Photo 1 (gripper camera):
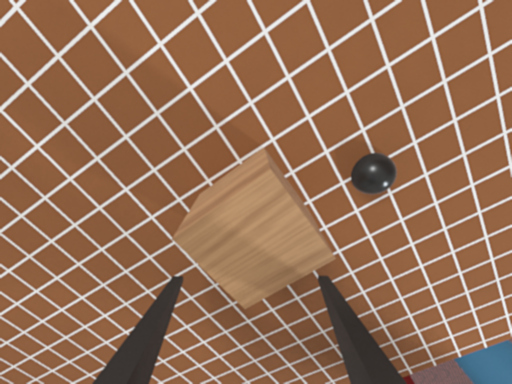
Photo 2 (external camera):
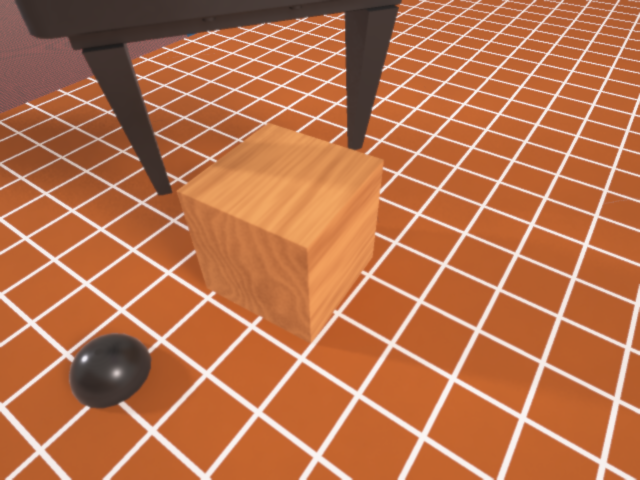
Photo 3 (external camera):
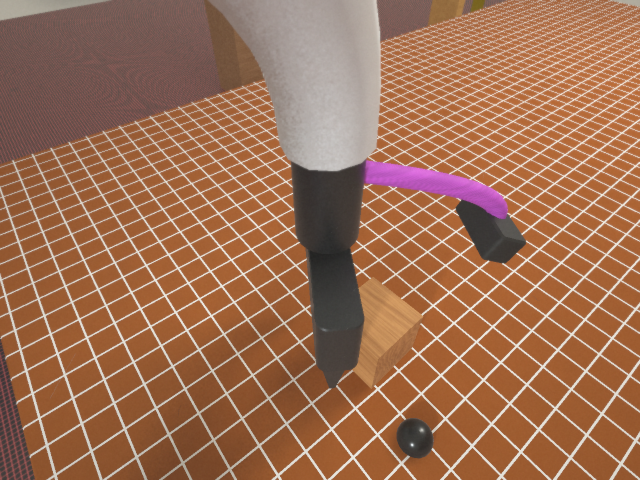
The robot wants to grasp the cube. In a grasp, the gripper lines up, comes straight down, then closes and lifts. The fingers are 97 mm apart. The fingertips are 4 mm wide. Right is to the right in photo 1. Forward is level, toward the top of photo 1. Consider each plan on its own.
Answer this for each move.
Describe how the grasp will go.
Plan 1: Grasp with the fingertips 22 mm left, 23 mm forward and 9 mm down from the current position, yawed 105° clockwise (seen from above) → A finger hits the cube on the way in.
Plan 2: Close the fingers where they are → It slips out as the fingers close.
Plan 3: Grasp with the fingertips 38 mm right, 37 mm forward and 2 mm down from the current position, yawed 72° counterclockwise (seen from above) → It slips out as the fingers close.
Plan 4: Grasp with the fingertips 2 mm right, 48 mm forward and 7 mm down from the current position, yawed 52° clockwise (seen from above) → It's held firmly, and lifts cleanly.
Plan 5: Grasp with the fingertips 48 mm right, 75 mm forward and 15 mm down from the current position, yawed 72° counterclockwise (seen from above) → A finger hits the cube on the way in.
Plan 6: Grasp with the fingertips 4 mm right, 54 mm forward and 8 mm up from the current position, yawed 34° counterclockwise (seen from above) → It's held firmly, and lifts cleanly.
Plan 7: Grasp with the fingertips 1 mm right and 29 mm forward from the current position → It slips out as the fingers close.
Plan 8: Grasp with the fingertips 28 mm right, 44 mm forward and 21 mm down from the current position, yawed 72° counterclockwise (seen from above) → It slips out as the fingers close.
